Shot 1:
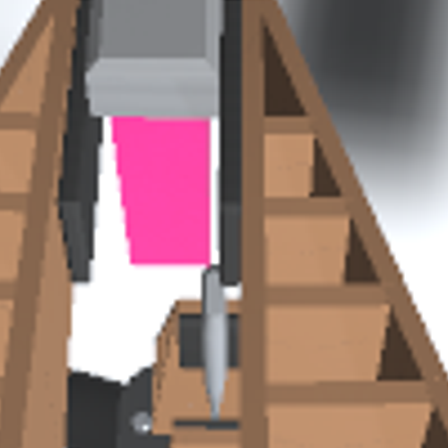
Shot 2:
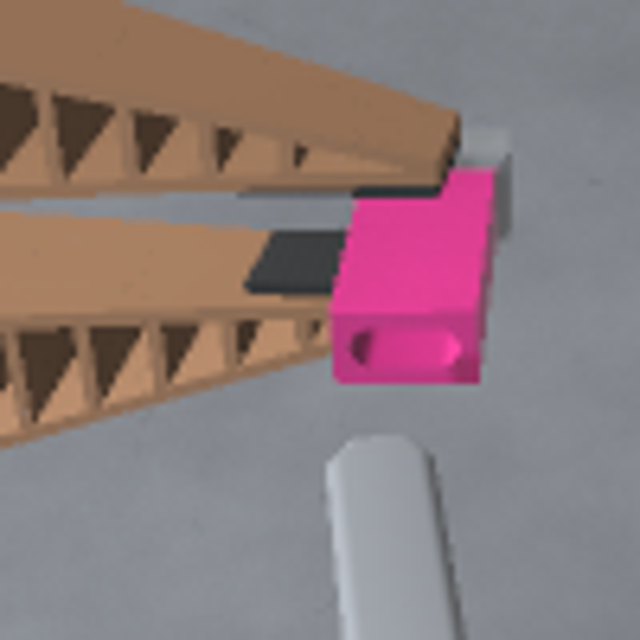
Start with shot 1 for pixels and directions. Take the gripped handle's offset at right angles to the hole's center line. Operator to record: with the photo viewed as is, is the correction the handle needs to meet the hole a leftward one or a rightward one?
Leftward
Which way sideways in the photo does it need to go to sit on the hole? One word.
left
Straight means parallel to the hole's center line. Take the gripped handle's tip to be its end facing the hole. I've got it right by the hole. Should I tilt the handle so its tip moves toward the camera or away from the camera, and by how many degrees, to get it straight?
Tip away from the camera, 10°
